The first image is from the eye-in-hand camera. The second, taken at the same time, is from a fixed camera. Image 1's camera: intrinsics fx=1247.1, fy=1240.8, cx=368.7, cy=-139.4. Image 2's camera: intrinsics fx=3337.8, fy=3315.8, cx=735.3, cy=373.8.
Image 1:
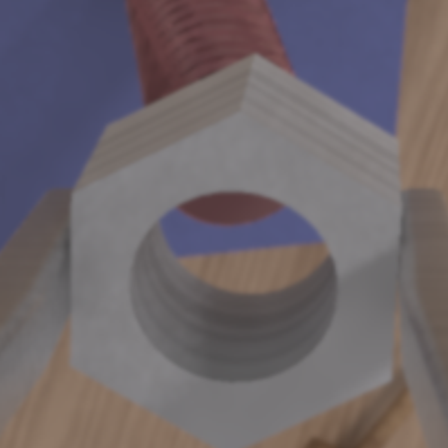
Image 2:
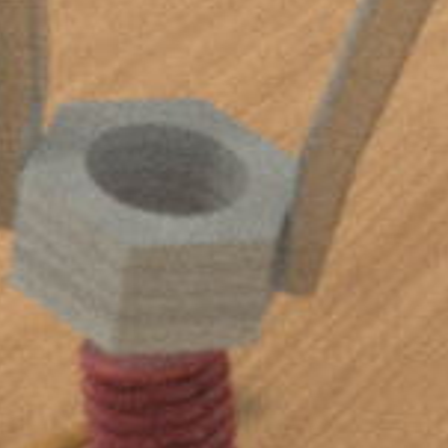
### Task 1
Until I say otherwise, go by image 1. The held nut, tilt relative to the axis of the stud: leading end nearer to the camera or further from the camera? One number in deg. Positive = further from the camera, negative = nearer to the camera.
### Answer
13

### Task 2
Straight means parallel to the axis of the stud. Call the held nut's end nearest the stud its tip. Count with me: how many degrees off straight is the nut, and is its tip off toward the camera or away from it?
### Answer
13 degrees, away from the camera.

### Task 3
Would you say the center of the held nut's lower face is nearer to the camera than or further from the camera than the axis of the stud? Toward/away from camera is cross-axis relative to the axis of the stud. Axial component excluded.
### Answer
further

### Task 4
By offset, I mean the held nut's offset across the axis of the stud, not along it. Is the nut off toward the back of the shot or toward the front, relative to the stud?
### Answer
Toward the back

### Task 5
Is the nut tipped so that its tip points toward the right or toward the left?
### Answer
Its tip points toward the right.

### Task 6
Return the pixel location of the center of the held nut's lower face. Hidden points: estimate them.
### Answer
(250, 209)

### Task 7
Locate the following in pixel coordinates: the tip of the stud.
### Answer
(239, 160)

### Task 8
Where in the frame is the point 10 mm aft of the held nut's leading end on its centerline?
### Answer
(241, 253)

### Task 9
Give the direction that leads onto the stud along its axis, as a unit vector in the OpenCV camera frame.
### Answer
[-0.25, -0.34, 0.90]

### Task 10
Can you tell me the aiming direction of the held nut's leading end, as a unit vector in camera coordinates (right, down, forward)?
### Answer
[0.00, -0.18, 0.98]

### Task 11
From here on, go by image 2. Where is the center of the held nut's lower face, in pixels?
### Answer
(149, 277)

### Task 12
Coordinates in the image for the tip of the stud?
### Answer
(152, 340)

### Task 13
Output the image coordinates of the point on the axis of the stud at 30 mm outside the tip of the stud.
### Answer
(130, 124)

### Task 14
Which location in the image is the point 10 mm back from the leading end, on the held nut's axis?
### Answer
(159, 214)

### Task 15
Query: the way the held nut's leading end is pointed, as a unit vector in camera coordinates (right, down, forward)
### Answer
[-0.23, 0.79, 0.57]

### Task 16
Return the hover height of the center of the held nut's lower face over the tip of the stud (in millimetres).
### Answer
8.6

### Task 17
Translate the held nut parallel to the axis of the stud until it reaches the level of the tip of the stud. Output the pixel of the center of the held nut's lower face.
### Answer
(155, 338)

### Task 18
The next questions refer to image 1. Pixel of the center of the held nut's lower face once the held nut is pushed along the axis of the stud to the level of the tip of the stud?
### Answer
(238, 166)

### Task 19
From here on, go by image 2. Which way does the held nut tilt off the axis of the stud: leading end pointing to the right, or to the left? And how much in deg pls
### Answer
12 degrees left

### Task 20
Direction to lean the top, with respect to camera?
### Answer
Away from the camera.
